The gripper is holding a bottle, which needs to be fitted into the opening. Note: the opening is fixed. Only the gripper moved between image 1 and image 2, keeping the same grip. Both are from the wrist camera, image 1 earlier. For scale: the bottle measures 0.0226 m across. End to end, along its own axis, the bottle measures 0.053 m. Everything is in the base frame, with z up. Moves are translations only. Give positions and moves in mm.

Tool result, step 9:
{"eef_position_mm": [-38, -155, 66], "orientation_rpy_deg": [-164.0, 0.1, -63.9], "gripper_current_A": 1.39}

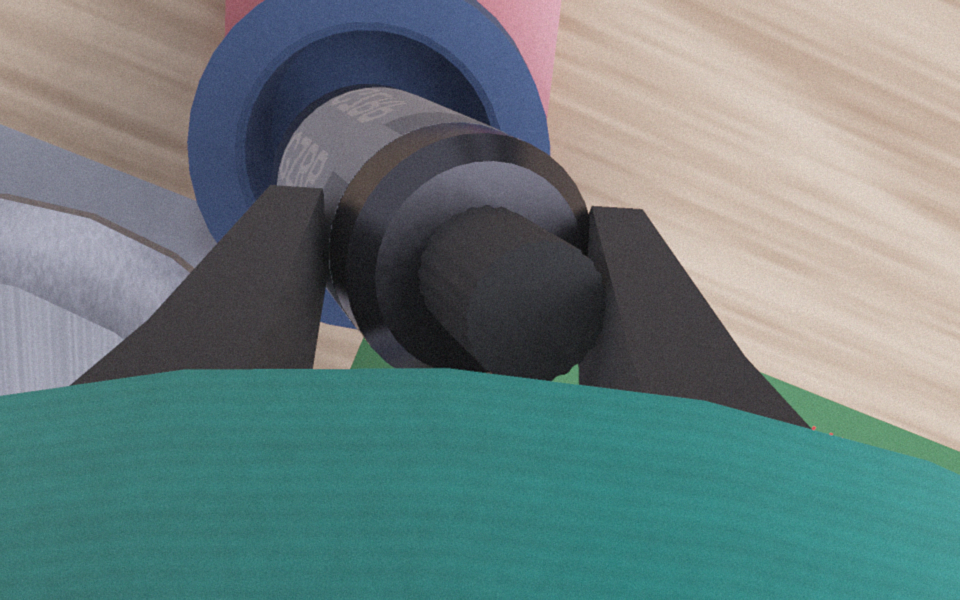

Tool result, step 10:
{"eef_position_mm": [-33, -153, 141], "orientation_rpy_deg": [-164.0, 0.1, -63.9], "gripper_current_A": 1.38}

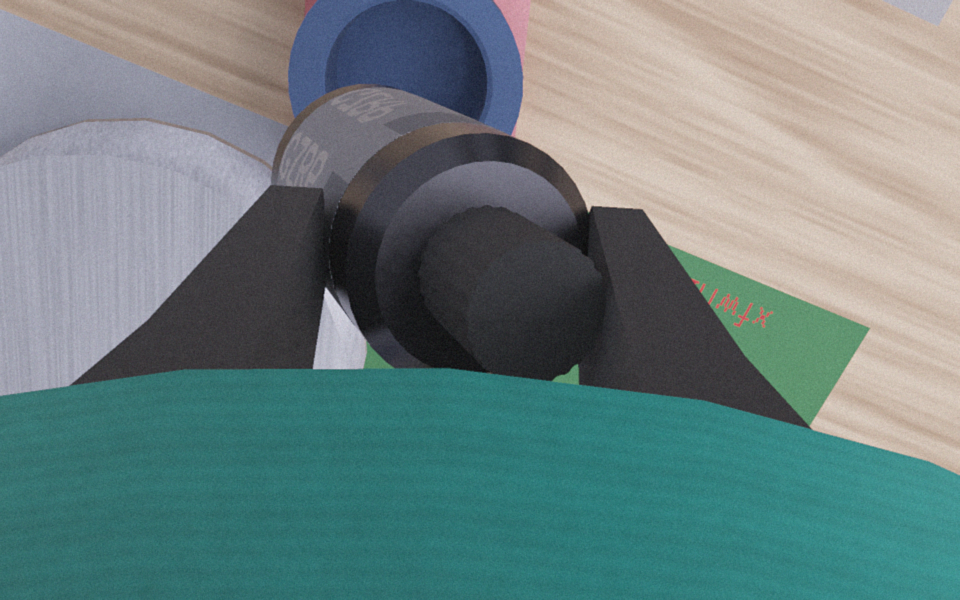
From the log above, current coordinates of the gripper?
[-33, -153, 141]

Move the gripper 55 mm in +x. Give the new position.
[22, -153, 141]

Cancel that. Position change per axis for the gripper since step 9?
[5, 2, 75]
